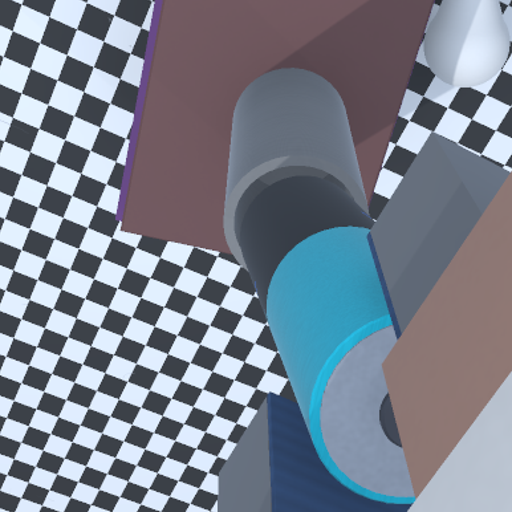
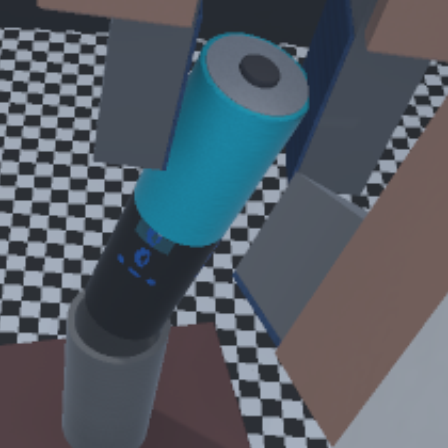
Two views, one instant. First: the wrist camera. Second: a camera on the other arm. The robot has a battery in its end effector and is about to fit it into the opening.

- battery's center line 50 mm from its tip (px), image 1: [368, 339]
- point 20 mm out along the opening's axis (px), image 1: [300, 278]
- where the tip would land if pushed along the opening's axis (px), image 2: [123, 321]
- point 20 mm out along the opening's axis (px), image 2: [125, 268]

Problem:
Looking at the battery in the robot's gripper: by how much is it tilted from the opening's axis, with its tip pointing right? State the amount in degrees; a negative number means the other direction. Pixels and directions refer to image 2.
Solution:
-14

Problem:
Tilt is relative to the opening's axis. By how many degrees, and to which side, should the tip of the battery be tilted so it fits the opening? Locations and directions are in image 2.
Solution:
14° to the right
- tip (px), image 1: [301, 236]

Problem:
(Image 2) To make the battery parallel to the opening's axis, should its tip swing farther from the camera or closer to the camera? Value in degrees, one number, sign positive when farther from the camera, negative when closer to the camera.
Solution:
0
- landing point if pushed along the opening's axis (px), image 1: [299, 218]
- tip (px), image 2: [126, 303]
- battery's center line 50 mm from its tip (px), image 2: [210, 157]
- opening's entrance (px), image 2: [118, 320]
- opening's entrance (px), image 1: [296, 223]

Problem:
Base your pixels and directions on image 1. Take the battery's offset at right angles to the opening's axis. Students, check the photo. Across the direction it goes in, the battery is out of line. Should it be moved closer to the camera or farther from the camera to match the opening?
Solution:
Farther
